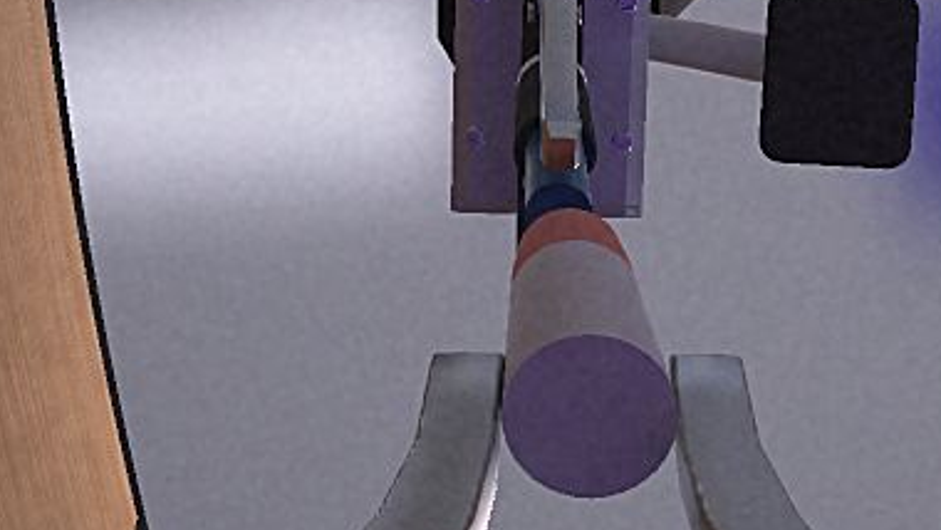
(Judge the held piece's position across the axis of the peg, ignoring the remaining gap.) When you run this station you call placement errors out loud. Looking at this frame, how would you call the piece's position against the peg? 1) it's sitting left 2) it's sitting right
2
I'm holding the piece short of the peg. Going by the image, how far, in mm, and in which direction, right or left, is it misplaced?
1 mm, right
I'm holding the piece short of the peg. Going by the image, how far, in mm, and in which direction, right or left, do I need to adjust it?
1 mm, left
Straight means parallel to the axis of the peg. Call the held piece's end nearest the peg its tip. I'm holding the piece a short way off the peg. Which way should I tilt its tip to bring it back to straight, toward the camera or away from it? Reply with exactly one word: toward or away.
toward
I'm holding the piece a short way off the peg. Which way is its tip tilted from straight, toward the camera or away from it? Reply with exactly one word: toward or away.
away
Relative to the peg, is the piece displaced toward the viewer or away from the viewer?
Away from the viewer
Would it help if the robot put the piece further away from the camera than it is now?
No
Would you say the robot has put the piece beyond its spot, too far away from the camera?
Yes
